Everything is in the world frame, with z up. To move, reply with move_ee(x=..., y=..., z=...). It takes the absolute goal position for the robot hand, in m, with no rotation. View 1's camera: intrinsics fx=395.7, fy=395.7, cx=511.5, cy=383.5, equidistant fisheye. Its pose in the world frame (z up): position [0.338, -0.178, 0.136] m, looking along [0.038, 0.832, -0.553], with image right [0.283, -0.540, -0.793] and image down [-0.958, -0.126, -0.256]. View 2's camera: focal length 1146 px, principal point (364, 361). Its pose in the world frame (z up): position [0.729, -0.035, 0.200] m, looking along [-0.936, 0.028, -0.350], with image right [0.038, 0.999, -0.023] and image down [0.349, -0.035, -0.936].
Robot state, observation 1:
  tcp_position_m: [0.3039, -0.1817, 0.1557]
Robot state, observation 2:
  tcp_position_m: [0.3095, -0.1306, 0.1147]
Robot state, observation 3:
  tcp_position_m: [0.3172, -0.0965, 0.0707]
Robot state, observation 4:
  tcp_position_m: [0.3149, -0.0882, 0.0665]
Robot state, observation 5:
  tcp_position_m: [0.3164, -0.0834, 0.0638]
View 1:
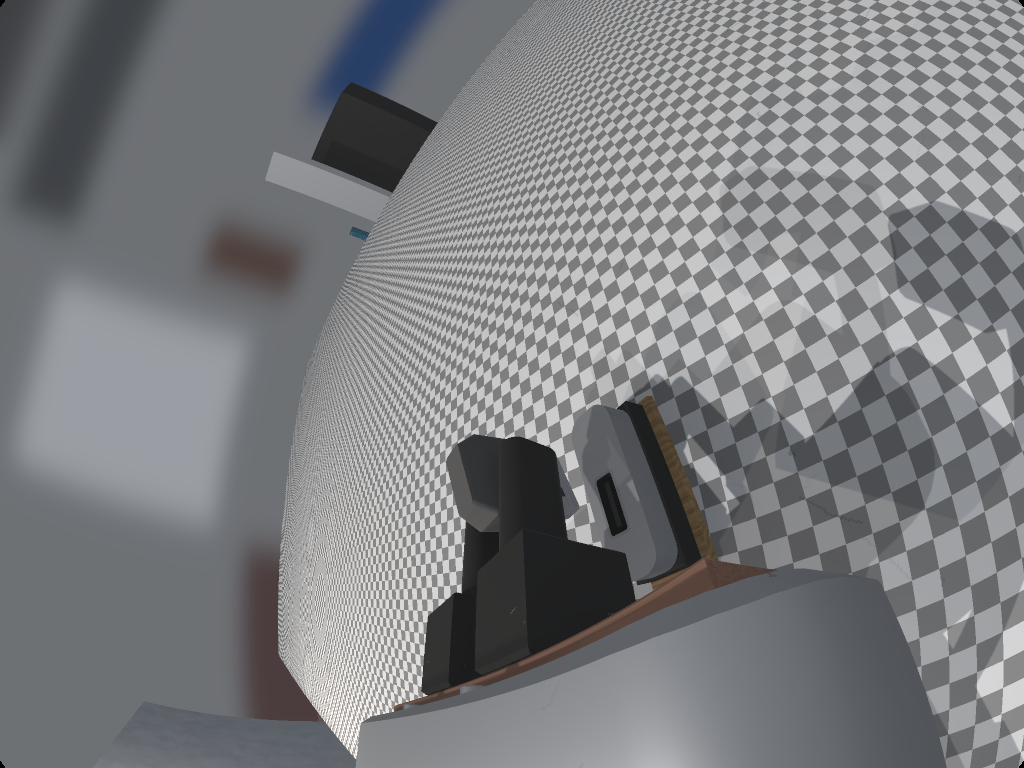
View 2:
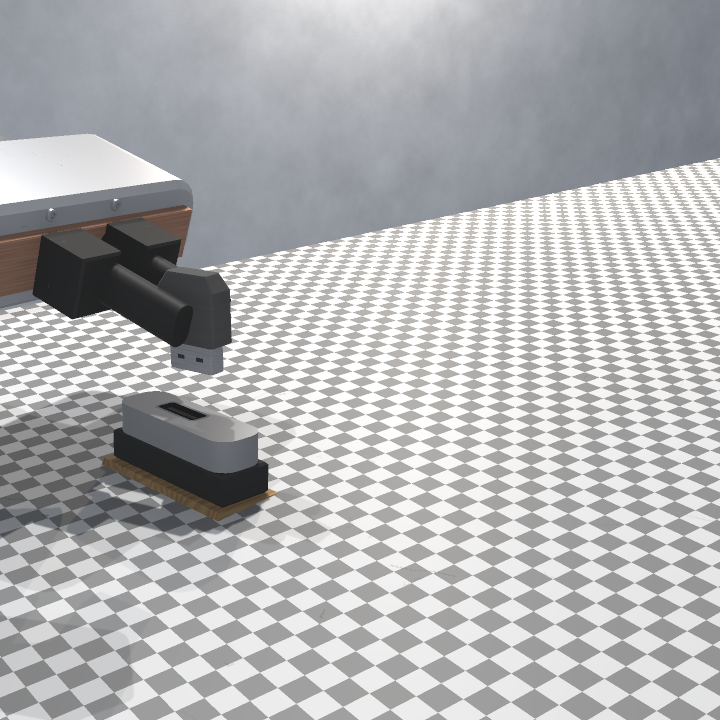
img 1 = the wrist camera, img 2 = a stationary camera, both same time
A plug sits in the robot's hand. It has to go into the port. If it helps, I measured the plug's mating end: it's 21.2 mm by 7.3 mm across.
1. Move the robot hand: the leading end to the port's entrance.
move_ee(x=0.3142, y=-0.0909, z=0.0456)
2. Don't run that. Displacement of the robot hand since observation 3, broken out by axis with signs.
[-0.0008, 0.0131, -0.0069]
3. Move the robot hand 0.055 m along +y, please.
move_ee(x=0.3164, y=-0.0284, z=0.0638)
